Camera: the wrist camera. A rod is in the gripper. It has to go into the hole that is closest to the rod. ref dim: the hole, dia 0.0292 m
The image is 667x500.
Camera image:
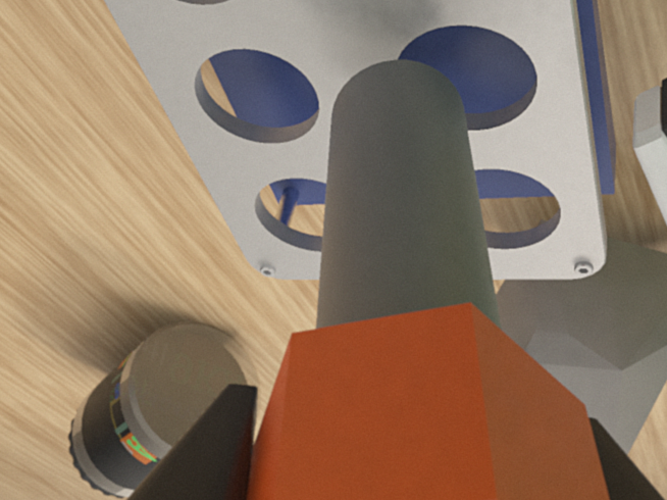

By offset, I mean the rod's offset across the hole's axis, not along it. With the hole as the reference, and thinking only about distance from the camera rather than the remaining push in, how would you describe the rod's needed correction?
Closer to the camera

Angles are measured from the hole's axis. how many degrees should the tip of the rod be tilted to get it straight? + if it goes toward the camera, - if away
+19°

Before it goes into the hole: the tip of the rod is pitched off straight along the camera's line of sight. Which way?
Away from the lens

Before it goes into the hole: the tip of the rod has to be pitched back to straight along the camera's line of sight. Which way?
Toward the lens

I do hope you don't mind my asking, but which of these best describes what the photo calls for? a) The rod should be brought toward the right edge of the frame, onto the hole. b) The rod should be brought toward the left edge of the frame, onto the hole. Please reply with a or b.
a

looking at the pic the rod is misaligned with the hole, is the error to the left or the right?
to the left

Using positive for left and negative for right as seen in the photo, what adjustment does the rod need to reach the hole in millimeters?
-11.7 mm

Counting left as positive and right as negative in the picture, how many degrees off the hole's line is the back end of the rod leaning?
-8°
